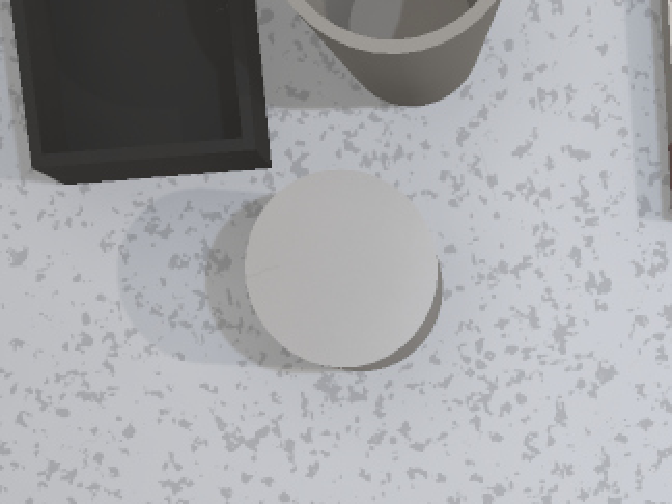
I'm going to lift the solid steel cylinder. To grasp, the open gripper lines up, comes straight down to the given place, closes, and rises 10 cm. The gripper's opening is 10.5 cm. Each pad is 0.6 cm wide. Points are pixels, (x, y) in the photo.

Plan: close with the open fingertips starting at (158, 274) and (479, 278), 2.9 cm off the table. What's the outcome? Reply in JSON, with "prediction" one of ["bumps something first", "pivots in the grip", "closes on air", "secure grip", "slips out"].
{"prediction": "secure grip"}
